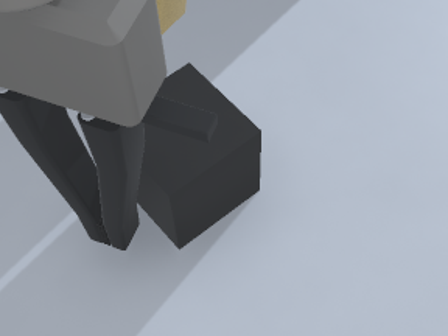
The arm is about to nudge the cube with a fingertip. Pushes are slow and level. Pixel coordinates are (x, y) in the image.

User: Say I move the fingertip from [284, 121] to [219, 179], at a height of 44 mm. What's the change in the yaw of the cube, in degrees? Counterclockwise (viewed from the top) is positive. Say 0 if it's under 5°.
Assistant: -45
